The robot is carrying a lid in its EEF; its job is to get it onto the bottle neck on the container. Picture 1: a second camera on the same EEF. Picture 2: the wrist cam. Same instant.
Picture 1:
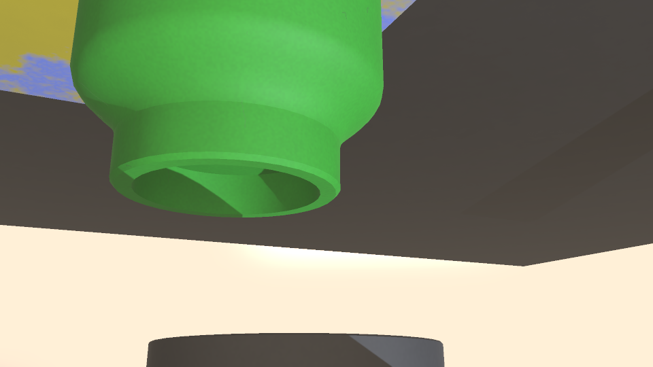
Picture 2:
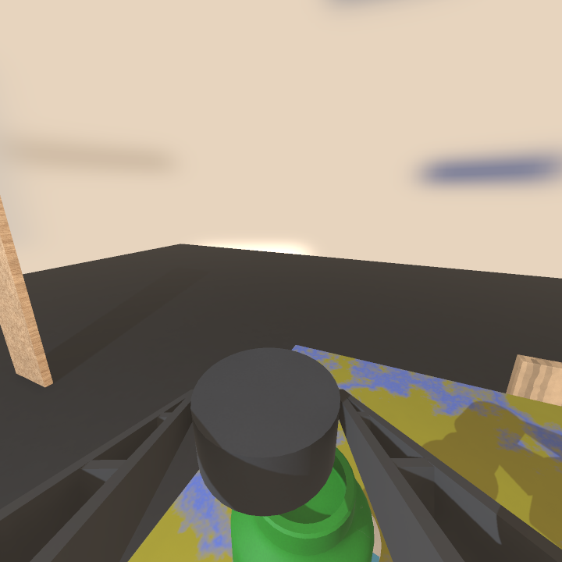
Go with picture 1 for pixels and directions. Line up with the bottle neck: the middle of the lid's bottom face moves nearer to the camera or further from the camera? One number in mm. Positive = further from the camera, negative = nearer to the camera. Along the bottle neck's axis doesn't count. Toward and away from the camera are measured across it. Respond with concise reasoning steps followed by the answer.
Picture 1: leading end at (297, 344), bottle neck at (228, 193)
Picture 2: leading end at (267, 439), bottle neck at (302, 474)
Let g be the gap along the axis, d the offset away from picture 1's camera, and s the offset to the right in picture 1
s ≈ 16.0 mm
In picture 1 it looks 29.9 mm out along the axis: 0.97 g + 0.26 d - 0.02 s = 29.9
In picture 2 it looks 10.8 mm out along the axis: 0.61 g + 0.79 d - 0.02 s = 10.8
Solving: g = 34.5 mm, d = -12.6 mm
=> 12.6

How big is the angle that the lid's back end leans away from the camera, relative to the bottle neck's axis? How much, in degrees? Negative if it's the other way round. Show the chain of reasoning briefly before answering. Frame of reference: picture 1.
If it were straight, the lid would be seen about 89° from end-on
It's seen about 87° from end-on
Its back end leans 89 - 87 = 2° nearer to the camera, so its leading end points further from the camera
=> -2

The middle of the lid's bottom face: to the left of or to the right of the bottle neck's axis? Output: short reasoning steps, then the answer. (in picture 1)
Leading end at (297, 344), bottle neck at (228, 193)
Gap along the axis ≈ 34.7 mm
Pushed straight on, it lands at (299, 180)
Its miss has a component of 70.7 px to the right
Scale that way ≈ 4.42 px/mm
Offset = 70.7 / 4.42 = 16.0 mm
=> right
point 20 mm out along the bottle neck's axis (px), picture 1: (224, 278)
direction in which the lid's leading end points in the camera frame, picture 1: [0.00, -0.95, 0.33]
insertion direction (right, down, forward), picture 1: [0.00, -0.96, 0.28]
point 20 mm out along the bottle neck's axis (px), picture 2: (303, 443)
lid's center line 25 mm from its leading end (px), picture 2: (266, 393)
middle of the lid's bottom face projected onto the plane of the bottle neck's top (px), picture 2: (267, 497)

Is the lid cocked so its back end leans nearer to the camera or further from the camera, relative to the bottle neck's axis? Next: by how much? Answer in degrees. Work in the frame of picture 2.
nearer, 3°
